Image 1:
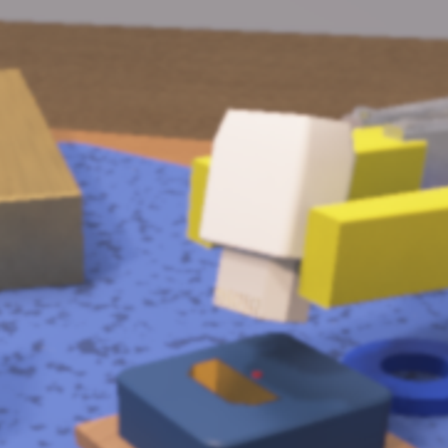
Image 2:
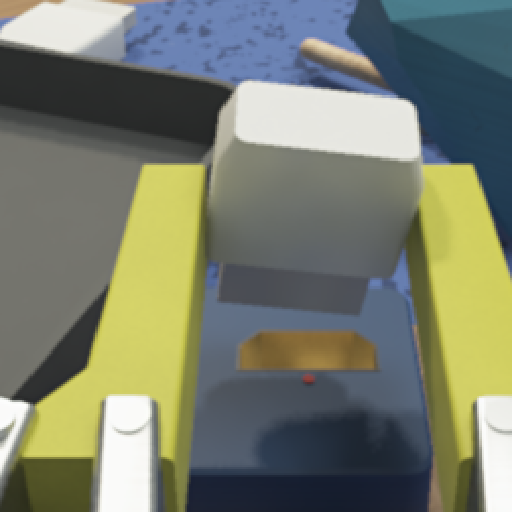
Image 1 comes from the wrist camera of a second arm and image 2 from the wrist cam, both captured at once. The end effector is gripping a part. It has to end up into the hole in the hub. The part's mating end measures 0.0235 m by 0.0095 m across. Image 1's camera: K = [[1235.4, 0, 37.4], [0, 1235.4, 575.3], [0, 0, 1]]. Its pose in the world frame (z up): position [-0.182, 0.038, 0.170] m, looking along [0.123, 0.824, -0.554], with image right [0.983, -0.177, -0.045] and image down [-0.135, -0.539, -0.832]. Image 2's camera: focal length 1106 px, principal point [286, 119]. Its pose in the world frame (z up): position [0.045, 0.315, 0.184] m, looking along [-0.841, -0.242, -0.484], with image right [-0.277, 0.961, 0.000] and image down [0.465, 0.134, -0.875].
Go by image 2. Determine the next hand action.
Tilt the part's top 8.3° left and 14.5° to the far side, pivoting on its bottom. Move the part 3.3 mm right and 3.5 mm to the far side. Then slide it straight in.

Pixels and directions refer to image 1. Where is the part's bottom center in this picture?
[253, 312]

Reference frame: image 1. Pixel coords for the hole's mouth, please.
[227, 383]

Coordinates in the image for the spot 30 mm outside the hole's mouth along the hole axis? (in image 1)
[233, 249]

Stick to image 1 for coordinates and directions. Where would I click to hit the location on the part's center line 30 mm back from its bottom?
[280, 163]

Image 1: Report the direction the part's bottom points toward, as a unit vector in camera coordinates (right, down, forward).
[-0.12, 0.93, 0.34]

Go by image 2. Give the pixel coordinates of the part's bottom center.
[288, 286]

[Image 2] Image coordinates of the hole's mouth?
[307, 350]

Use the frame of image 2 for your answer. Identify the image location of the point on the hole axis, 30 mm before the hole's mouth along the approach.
[309, 208]

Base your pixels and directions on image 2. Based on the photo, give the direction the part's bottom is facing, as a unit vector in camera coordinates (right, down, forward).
[-0.14, 0.72, 0.68]

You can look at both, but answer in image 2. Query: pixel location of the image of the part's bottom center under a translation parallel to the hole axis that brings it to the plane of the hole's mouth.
[288, 363]

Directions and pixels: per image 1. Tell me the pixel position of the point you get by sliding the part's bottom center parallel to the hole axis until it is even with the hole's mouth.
[249, 385]

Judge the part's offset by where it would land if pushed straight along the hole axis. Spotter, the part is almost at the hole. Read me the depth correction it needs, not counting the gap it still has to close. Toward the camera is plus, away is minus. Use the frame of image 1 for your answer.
-0.7 mm

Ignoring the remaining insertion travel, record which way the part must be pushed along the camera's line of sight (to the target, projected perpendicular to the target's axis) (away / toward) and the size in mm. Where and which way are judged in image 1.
Away, 0.7 mm
